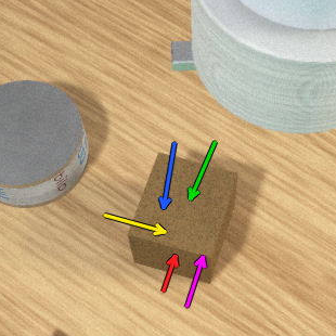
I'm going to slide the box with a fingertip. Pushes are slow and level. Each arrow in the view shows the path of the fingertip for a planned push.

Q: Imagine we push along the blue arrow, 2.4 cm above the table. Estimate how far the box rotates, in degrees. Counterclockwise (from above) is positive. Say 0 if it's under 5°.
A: 23
